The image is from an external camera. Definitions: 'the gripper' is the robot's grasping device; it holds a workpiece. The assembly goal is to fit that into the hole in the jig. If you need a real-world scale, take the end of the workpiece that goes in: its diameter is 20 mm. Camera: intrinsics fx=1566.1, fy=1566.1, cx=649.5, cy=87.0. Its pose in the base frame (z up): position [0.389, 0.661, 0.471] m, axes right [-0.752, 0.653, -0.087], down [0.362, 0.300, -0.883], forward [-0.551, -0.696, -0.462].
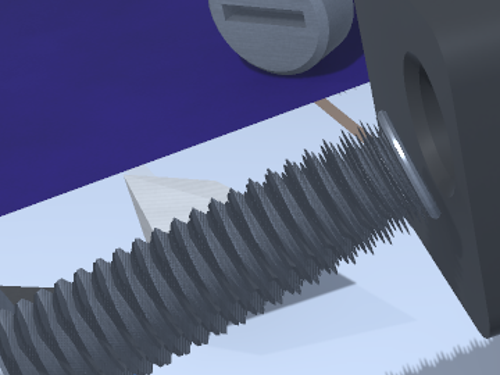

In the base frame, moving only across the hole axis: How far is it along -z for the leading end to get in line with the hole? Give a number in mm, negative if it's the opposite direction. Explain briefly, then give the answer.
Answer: Move toward the bottom of the picture ≈ -5.1 mm, along [0.13, 0.47, -0.88]
Move to the far side ≈ 3.6 mm, along [-0.24, -0.84, -0.48]
z: -5.1 × -0.88 + 3.6 × -0.48 = 2.8 mm
=> -2.8

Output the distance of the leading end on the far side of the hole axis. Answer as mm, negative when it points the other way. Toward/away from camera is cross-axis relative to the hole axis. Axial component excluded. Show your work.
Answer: Leading end at x=413, y=162, hole at x=428, y=124
Gap along the axis ≈ 4.7 mm
Pushed straight in, it lands at x=441, y=153
Its miss has a component of 4.6 px to the near side
Scale that way ≈ 1.27 px/mm
Offset = 4.6 / 1.27 = 3.6 mm
=> -3.6

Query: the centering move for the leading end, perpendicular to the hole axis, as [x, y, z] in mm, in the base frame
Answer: [-1.6, -5.4, 2.7]

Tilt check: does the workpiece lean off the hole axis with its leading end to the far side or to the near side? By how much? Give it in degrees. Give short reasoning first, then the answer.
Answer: If it were straight, the workpiece would be seen about 79° from end-on
It's seen about 91° from end-on
Its rear end leans 91 - 79 = 12° to the far side, so its leading end points to the near side
=> near side, 12 deg

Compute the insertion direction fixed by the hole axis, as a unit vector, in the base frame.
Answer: [-0.96, 0.28, 0.00]

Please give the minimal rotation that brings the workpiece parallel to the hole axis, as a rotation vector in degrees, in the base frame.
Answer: [-4, -15, 4]

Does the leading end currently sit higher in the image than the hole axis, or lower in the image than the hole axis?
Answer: lower

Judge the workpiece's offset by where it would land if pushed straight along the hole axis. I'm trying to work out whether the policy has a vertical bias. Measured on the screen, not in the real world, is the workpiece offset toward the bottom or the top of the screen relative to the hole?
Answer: Bottom

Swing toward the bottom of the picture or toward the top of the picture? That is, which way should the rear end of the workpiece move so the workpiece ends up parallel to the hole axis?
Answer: up

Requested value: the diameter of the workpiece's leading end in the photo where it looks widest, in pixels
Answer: 114 px

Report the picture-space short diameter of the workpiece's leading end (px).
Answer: 2 px

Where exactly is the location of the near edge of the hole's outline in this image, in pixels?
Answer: x=441, y=120

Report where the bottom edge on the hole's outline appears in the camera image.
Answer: x=446, y=185

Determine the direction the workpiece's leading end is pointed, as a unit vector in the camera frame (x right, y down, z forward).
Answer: [0.87, -0.47, 0.13]

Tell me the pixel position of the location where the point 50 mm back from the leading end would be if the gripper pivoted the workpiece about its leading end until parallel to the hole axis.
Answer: x=88, y=257

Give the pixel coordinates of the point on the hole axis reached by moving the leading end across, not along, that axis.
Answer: x=400, y=132
